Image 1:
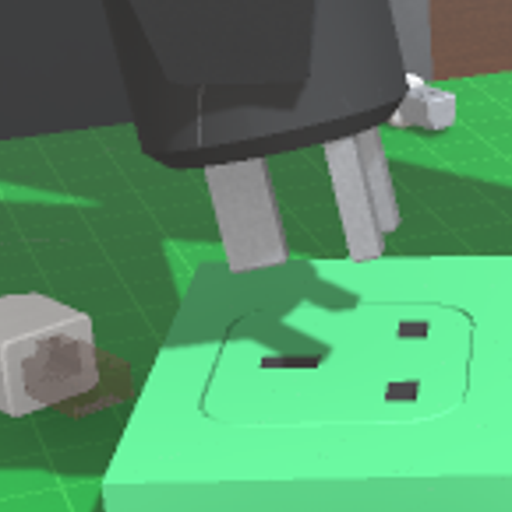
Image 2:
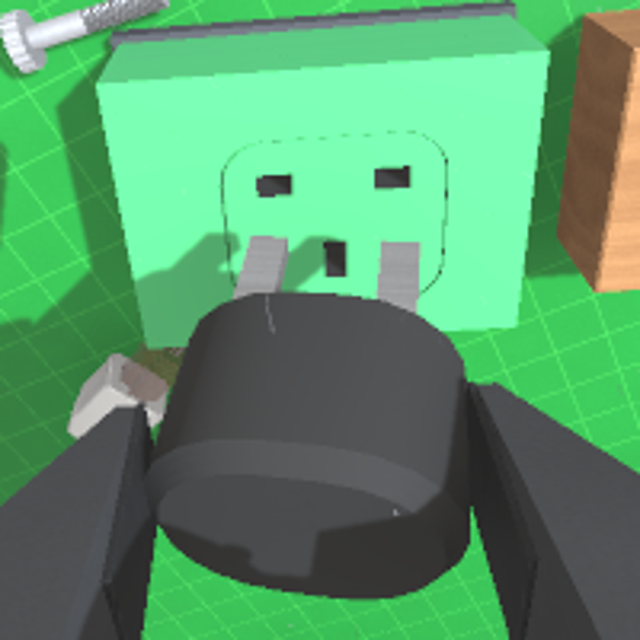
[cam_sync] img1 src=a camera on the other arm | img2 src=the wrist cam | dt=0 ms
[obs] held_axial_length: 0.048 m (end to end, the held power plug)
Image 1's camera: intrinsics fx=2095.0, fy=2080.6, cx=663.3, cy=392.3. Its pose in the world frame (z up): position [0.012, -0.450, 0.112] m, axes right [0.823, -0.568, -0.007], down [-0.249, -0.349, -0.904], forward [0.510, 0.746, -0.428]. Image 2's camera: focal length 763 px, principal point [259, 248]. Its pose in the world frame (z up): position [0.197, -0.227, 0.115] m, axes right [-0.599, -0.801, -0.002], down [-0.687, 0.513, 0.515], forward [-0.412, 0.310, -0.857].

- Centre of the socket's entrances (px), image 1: [342, 360]
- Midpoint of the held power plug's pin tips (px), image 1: [312, 256]
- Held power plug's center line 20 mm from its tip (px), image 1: [278, 119]
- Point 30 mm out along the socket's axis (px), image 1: [326, 165]
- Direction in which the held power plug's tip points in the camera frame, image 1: [0.20, 0.95, 0.24]
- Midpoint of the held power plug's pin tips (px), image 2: [336, 285]
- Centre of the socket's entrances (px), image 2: [334, 226]
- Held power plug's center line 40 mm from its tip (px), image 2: [305, 486]
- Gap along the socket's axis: 16.0 mm
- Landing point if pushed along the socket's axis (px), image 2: [329, 240]
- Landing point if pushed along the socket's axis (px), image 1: [321, 358]
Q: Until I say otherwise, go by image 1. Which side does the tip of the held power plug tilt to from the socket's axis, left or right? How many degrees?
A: Right, 9 deg
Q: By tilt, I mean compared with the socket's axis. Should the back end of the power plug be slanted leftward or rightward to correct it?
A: It should be slanted rightward.
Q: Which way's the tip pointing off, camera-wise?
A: Toward the camera.
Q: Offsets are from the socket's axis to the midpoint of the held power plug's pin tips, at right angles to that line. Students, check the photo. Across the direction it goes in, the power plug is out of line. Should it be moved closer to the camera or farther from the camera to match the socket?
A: Closer
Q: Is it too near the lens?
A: No
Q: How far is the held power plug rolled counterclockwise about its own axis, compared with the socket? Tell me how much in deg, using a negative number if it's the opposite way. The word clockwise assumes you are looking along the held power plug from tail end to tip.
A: 0
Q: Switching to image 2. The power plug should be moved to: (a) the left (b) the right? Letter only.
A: b
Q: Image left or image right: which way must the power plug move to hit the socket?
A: Image right
